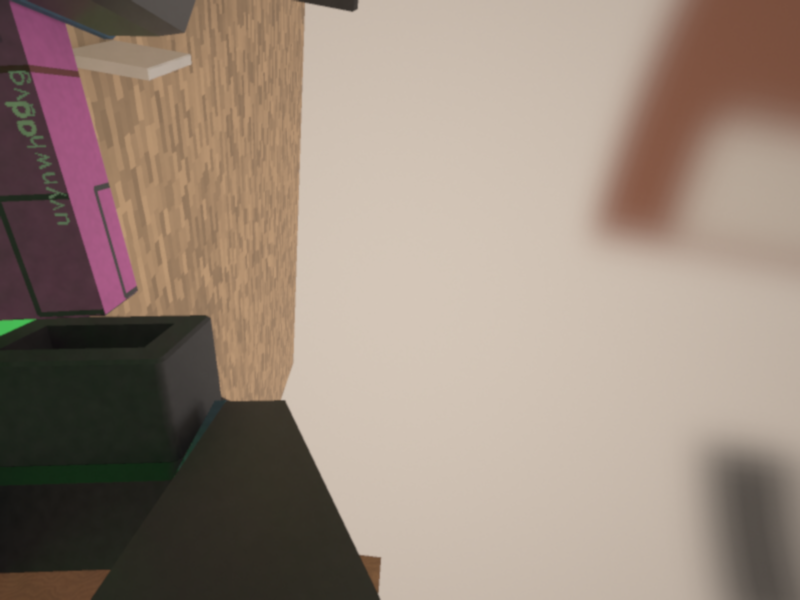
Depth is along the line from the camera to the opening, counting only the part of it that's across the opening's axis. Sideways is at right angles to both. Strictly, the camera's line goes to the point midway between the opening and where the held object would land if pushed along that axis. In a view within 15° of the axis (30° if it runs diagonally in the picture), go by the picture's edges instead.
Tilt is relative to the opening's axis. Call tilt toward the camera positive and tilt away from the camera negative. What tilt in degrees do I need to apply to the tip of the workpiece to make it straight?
+4°

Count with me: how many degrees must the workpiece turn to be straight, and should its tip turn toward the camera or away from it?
4 degrees, toward the camera.

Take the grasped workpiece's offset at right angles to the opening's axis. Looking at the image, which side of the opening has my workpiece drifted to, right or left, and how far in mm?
Left, 2.9 mm

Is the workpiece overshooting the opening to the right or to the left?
left

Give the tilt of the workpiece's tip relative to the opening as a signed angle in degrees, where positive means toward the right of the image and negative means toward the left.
+5°
